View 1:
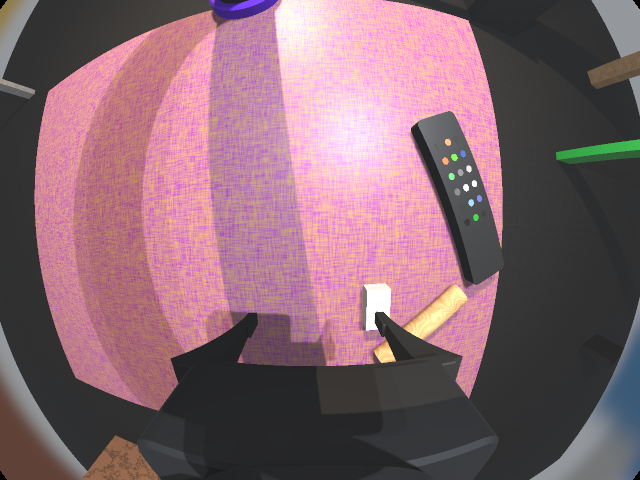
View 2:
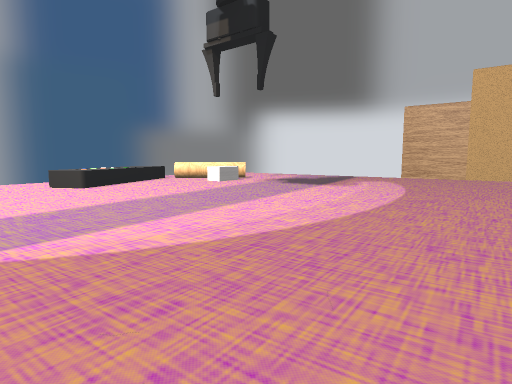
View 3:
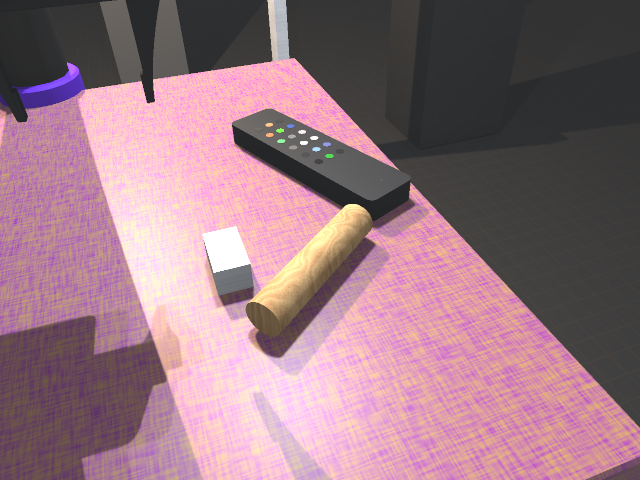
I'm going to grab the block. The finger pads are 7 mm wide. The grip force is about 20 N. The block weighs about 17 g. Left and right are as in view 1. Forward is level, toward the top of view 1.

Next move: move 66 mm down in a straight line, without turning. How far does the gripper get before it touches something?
All the way
